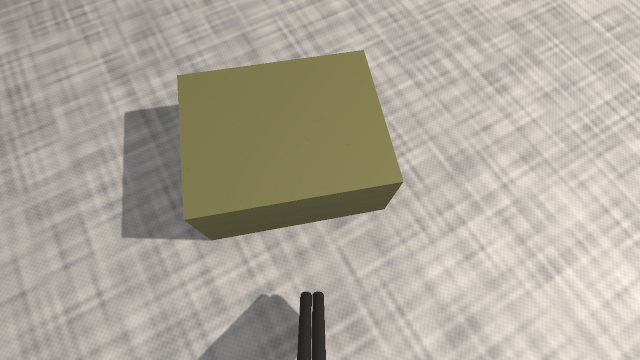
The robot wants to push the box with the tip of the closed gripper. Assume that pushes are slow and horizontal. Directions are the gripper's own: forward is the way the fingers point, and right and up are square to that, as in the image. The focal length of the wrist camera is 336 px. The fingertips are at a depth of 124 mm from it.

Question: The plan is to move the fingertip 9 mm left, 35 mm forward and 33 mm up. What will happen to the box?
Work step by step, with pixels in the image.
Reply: The push goes from [311, 313] to [292, 189].
In the image, it goes mostly up.
The center of mass is at [286, 146]. Projected to the push's height, it's at [288, 154].
The push's line passes through the center of mass.
Pushing up, through the center of mass, slides it with almost no turn.
Answer: It slides along with almost no turn.

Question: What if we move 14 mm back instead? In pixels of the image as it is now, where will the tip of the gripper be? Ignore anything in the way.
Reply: [311, 346]

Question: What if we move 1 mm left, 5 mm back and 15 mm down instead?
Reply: [307, 354]

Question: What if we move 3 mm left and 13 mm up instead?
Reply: [304, 286]

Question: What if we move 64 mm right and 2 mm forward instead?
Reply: [481, 310]
